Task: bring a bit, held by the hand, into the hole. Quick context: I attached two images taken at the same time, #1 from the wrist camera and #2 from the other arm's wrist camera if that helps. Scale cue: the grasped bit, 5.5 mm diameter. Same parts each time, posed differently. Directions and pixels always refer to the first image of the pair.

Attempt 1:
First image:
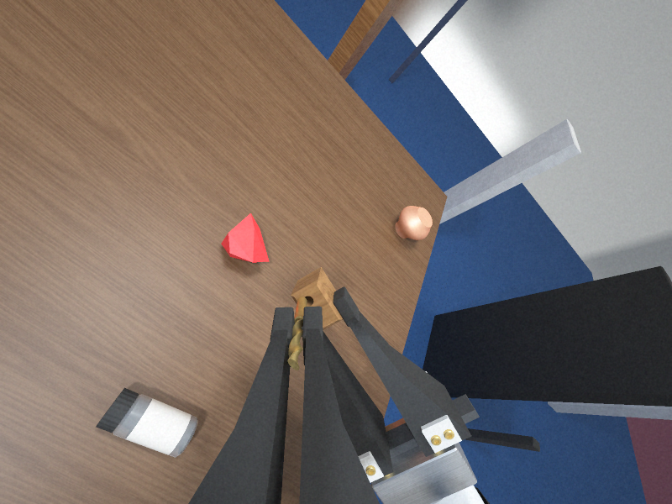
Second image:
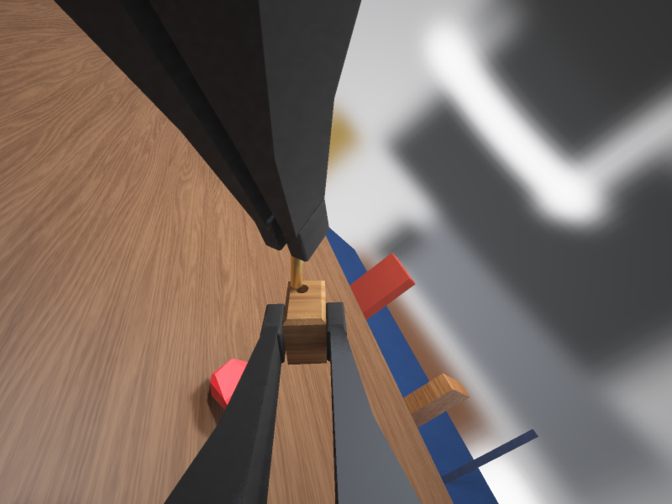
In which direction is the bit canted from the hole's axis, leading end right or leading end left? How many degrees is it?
left, 4 degrees

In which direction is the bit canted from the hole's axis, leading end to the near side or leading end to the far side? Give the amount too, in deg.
far side, 3 degrees

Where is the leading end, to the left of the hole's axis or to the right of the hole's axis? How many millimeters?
left, 3 mm

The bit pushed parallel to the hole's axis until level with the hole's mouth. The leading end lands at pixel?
(302, 300)

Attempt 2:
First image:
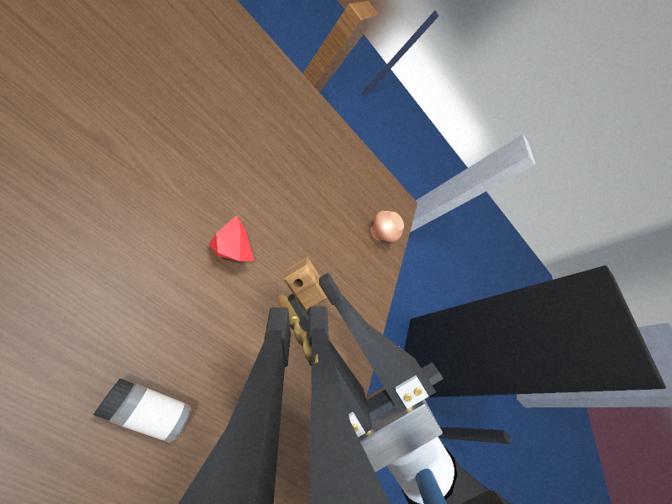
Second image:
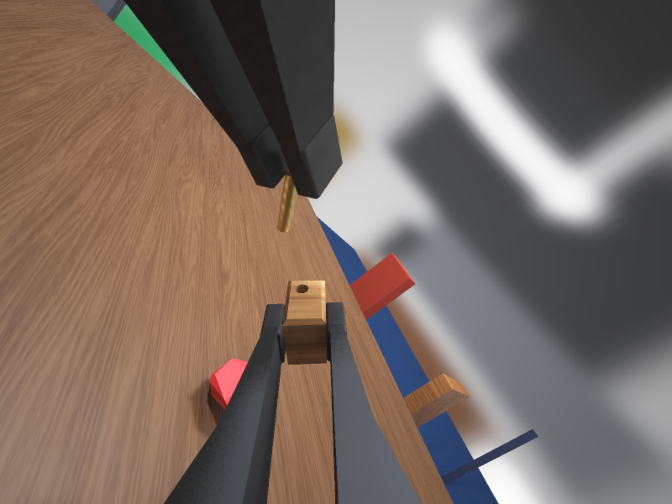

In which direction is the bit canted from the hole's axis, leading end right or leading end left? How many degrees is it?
left, 19 degrees

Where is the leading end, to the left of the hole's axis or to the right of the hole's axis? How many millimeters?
left, 7 mm

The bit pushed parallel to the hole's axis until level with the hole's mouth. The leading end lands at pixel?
(287, 283)

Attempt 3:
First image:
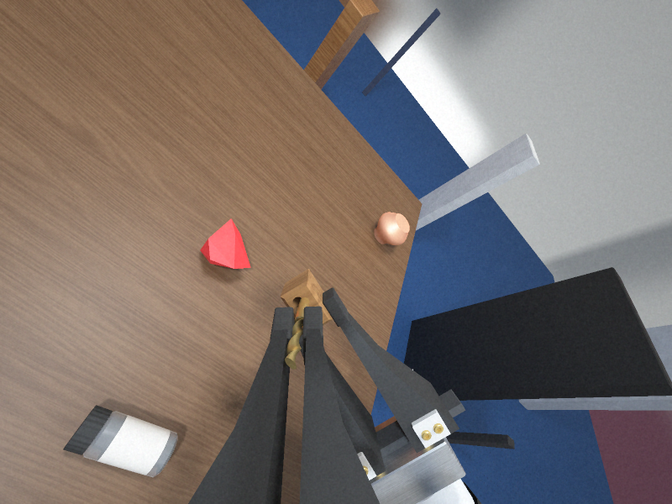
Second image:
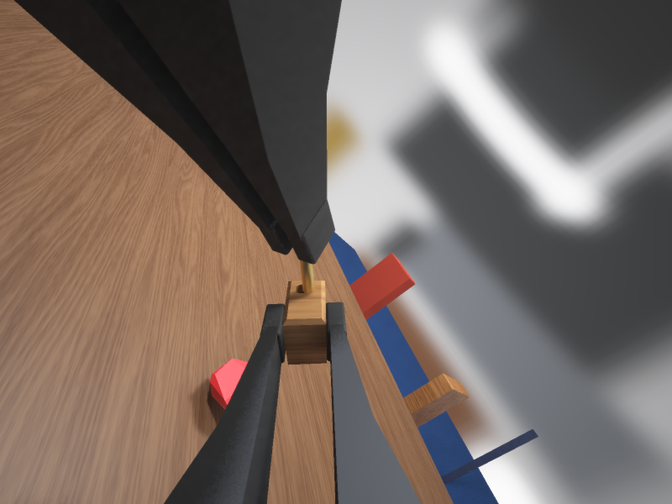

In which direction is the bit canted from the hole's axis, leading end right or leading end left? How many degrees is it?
right, 2 degrees

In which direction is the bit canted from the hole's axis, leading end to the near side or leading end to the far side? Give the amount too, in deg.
0 degrees

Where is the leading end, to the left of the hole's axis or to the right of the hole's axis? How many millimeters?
right, 4 mm

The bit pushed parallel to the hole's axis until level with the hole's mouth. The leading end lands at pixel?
(304, 301)

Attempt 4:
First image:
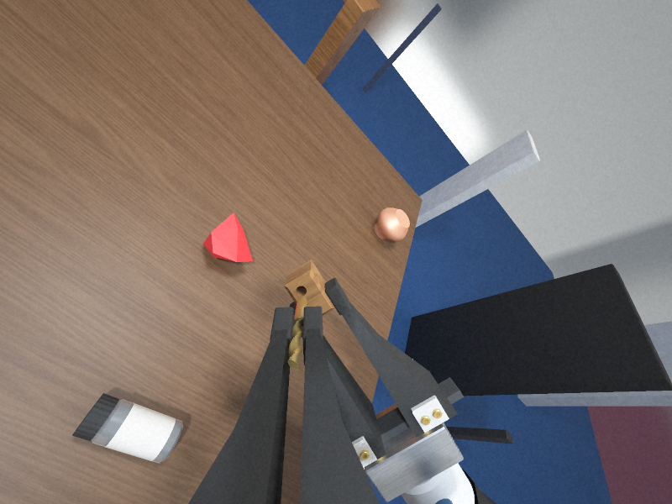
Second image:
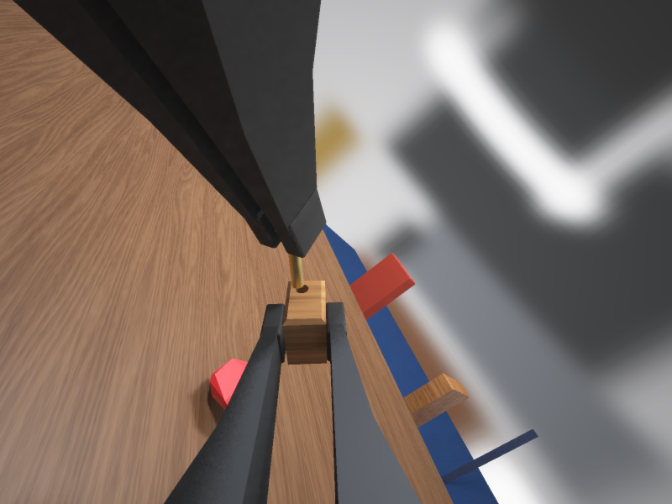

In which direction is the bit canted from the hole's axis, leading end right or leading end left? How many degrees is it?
0 degrees

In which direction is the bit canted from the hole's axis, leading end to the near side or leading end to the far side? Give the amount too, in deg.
0 degrees

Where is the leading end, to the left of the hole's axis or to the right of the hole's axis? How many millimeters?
right, 1 mm

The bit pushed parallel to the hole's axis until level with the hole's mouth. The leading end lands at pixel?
(302, 297)
